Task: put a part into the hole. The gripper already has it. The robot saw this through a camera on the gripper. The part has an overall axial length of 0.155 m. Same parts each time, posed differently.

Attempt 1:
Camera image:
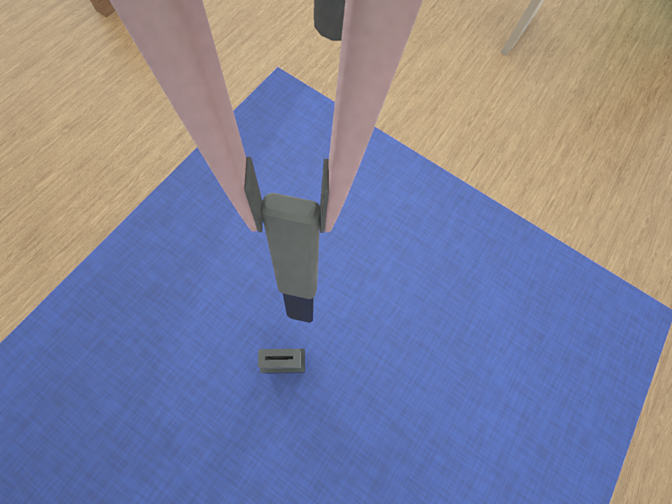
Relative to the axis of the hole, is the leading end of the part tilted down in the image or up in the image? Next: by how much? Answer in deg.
8° down

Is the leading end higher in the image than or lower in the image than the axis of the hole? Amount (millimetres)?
28 mm higher

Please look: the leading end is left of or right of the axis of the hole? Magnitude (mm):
15 mm right

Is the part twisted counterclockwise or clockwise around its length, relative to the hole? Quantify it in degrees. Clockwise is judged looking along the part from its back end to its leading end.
13° clockwise

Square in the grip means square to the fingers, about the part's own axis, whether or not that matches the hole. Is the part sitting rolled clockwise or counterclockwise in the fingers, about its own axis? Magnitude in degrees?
13° clockwise
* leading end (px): [300, 320]
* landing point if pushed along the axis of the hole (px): [300, 320]
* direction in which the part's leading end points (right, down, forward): [-0.06, 0.45, 0.89]

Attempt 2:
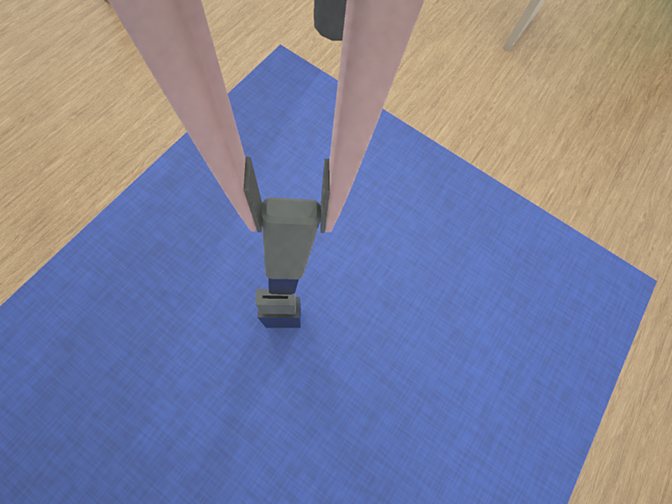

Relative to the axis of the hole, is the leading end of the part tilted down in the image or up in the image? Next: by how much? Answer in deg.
0°

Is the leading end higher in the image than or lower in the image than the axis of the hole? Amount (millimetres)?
1 mm higher

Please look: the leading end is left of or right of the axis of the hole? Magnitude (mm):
6 mm right

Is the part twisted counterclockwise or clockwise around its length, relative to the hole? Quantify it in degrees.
1° counterclockwise

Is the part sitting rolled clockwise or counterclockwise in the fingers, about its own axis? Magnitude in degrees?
0°
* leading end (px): [281, 294]
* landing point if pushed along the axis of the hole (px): [282, 295]
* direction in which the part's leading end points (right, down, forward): [-0.16, 0.32, 0.93]

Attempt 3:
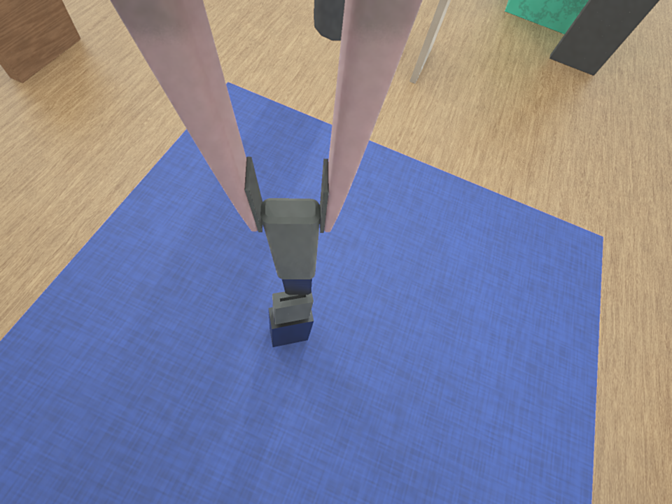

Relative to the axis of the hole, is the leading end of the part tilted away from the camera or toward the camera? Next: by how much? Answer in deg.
9° away

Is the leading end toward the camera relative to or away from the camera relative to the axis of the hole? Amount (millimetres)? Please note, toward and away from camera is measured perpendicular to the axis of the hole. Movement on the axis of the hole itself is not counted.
3 mm away

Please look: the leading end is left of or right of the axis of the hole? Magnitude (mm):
4 mm right

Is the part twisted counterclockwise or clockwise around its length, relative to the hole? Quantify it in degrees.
11° clockwise

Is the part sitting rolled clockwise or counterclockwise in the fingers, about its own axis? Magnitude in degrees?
0°
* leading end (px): [298, 294]
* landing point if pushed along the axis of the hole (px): [298, 294]
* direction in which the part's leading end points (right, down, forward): [-0.08, 0.32, 0.94]

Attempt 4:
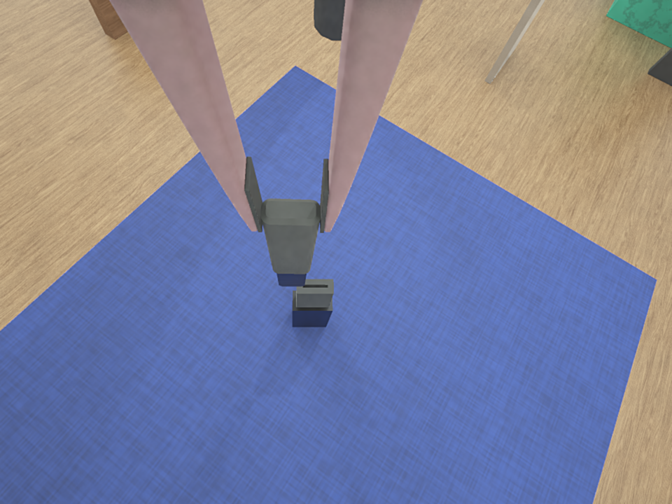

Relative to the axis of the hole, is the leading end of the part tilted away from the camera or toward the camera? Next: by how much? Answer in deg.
7° away

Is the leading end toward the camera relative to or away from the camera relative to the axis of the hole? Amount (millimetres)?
5 mm toward

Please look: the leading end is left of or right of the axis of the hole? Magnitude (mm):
19 mm left

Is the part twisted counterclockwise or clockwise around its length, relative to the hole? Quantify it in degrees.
0°

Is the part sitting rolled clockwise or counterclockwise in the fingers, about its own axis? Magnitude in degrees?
0°
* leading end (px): [291, 286]
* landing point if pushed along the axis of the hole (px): [291, 290]
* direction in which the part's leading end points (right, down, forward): [-0.11, 0.28, 0.95]

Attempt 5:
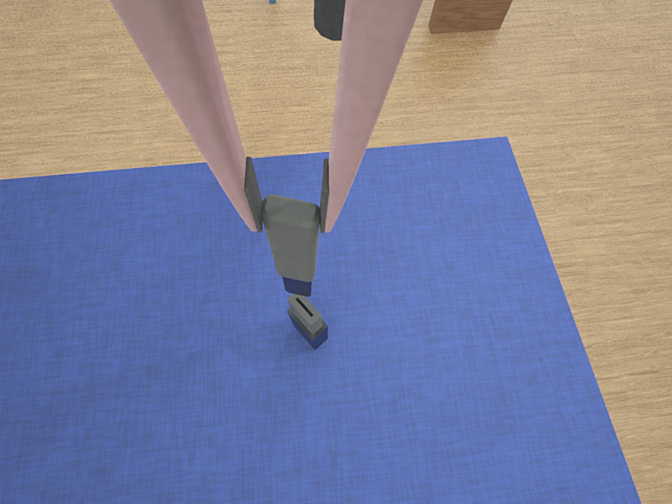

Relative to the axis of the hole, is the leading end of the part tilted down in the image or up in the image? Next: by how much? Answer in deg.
4° up

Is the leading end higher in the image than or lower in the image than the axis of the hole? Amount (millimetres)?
4 mm higher

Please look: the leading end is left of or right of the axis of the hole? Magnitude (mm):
3 mm left

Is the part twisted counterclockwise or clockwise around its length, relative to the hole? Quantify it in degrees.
36° counterclockwise

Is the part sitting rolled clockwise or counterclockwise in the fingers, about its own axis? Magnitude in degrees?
13° clockwise
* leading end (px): [298, 294]
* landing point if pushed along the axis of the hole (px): [300, 301]
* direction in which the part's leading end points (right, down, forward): [-0.08, 0.32, 0.94]

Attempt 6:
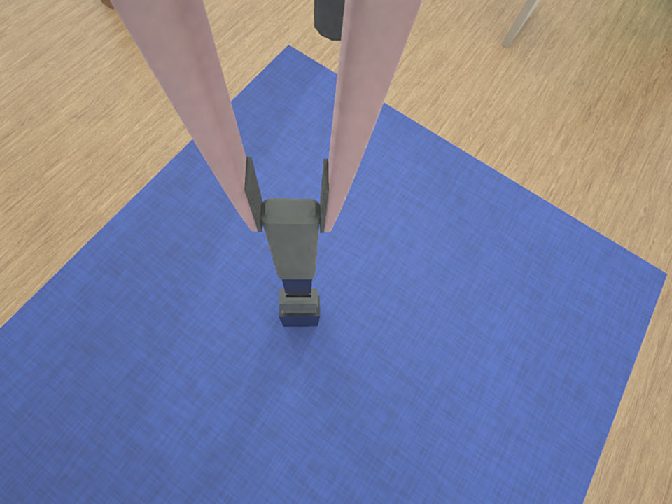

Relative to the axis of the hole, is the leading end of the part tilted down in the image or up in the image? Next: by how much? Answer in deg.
0°

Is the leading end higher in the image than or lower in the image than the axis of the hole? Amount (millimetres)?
0 mm

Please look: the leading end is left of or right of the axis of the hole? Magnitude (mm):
0 mm

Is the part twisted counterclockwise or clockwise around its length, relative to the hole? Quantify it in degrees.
0°

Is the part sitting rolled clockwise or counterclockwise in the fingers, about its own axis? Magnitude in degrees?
0°
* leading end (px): [298, 294]
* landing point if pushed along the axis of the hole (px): [298, 296]
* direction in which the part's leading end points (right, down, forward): [-0.08, 0.32, 0.94]

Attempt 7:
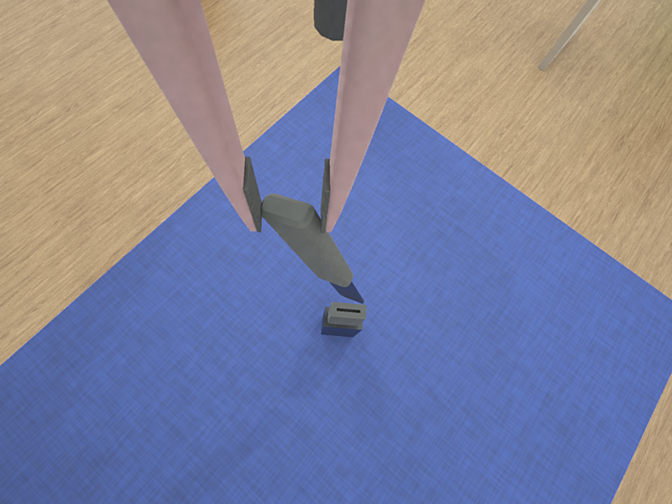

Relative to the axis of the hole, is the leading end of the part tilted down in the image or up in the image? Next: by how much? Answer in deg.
2° down

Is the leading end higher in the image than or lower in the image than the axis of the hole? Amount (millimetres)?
2 mm higher

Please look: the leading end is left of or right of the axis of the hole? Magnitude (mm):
0 mm

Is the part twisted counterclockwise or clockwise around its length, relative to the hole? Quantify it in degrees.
19° clockwise

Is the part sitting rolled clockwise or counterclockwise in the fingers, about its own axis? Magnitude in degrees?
25° clockwise
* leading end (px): [353, 300]
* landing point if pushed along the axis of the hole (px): [348, 308]
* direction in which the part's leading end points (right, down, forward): [0.22, 0.35, 0.91]

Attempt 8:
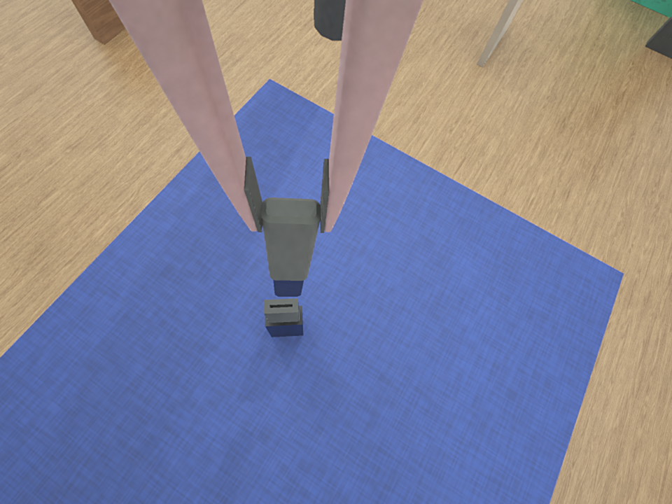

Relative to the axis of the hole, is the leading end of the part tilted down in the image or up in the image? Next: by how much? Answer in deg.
2° up

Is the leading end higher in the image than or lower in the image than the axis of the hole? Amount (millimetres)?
3 mm lower

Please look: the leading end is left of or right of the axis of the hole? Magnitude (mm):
8 mm right

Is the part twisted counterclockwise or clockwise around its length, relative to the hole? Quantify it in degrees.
2° clockwise

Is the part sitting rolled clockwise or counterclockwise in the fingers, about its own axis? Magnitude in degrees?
0°
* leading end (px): [287, 296]
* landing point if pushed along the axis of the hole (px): [290, 309]
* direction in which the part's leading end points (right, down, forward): [-0.13, 0.33, 0.94]
